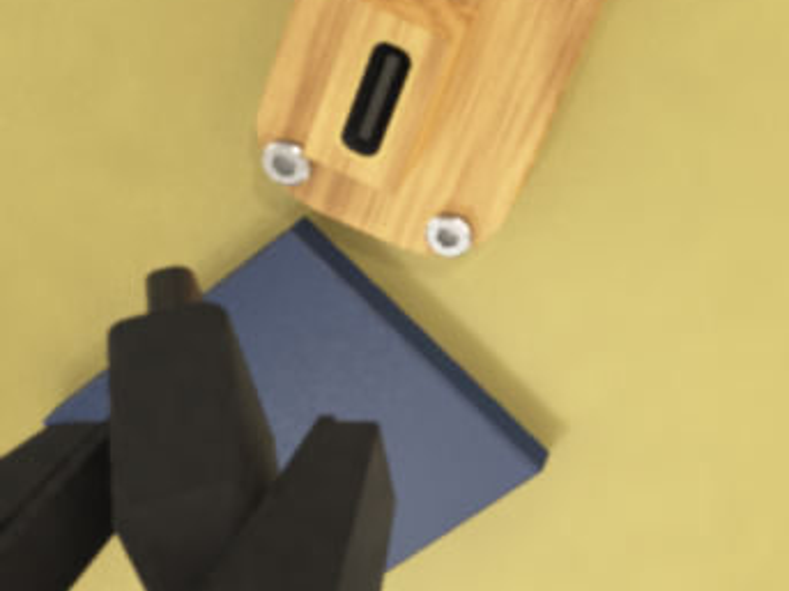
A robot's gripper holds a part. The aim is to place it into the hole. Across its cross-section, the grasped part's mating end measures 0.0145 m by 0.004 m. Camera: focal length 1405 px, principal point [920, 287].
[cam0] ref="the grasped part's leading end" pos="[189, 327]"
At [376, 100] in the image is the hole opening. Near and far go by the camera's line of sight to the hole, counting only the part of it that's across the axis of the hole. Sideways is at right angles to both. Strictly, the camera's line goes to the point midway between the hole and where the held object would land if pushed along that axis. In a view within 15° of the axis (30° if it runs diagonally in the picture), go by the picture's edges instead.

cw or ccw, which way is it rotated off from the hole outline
ccw

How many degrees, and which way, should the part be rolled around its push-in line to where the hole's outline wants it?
28.3° clockwise.

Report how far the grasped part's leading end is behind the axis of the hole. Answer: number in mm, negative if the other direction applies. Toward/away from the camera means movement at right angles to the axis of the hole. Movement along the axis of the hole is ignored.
+5.6

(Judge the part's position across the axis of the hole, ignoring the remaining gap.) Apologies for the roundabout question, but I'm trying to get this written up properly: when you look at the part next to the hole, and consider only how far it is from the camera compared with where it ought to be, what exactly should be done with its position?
Move it closer to the camera

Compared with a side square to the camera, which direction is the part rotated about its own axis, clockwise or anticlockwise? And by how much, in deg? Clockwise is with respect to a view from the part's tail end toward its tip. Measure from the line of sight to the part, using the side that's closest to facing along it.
anticlockwise, 11.1°

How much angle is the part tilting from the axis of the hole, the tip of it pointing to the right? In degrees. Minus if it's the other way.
-25.8
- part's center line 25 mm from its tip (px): [208, 523]
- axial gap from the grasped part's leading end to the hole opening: 44.1 mm
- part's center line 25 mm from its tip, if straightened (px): [37, 492]
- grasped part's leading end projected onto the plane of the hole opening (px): [358, 140]
